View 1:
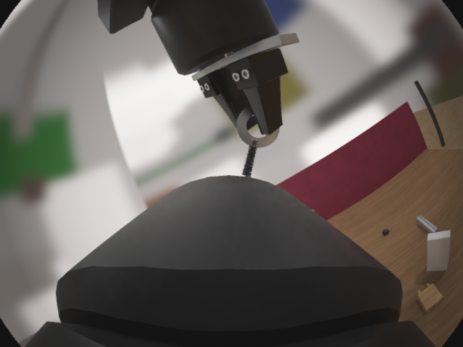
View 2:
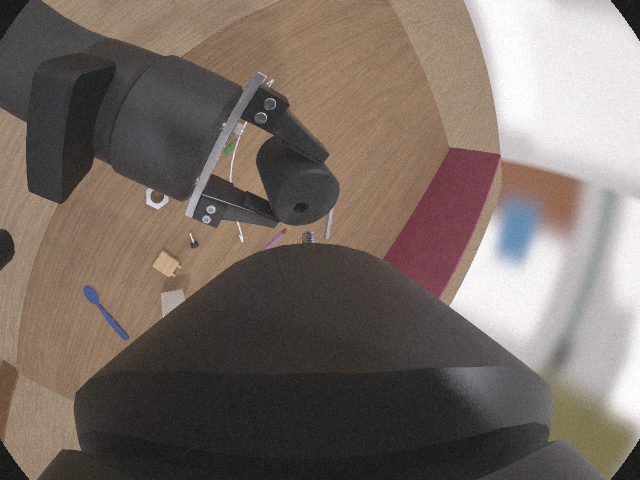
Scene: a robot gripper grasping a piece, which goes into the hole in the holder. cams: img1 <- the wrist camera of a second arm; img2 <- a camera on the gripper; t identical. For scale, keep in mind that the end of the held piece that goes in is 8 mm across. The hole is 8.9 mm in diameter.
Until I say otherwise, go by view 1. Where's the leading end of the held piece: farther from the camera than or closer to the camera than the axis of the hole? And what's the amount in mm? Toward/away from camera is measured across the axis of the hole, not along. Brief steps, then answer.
View 1: tip at (246, 175), hole at (237, 195)
View 2: tip at (308, 235), hole at (300, 208)
Let g be the gap along the axis, d the offset away from view 1's camera, and s the offset to the right in view 1
s ≈ 6.1 mm
In view 1 it looks 15.2 mm out along the axis: 1.0 g = 15.2
In view 2 it looks 15.8 mm out along the axis: 0.72 g + 0.6 d + 0.35 s = 15.8
Solving: g = 15.2 mm, d = 4.5 mm
Final answer: farther, 4.5 mm
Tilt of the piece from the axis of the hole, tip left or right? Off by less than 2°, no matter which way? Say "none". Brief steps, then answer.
Tip at (246, 175)
30 mm back along its center line: (255, 136)
If it were straight, that would be at (245, 137)
The difference has a component of 9.6 px right
At about 1.3 px/mm, that's 9.6 / 1.3 = 7.4 mm
Its rear end leans asin(7.4 / 30) = 14° that way, so its tip points left
Final answer: left
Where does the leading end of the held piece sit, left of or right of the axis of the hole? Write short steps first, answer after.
Tip at (246, 175), hole at (237, 195)
Gap along the axis ≈ 15.2 mm
Pushed straight in, it lands at (246, 195)
Its miss has a component of 8.4 px right
Scale that way ≈ 1.37 px/mm
Offset = 8.4 / 1.37 = 6.1 mm
Final answer: right
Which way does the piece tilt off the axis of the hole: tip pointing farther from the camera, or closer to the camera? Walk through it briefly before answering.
If it were straight, the piece would be seen about 97° from end-on
It's seen about 83° from end-on
Its rear end leans 97 - 83 = 14° closer to the camera, so its tip points farther from the camera
Final answer: farther
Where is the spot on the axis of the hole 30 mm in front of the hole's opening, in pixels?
(237, 155)
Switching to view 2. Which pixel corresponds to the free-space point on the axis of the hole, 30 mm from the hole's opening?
(319, 245)
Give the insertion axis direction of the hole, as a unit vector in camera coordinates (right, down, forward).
[-0.37, -0.73, 0.57]
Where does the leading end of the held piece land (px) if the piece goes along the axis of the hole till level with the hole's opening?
(300, 217)
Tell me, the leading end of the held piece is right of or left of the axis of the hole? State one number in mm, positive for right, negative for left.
-2.8
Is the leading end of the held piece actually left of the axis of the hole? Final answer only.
yes
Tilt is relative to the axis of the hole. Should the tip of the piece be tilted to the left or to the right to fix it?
The tip should be tilted to the left.
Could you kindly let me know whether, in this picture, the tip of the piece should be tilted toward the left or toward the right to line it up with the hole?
The tip should be tilted toward the left.
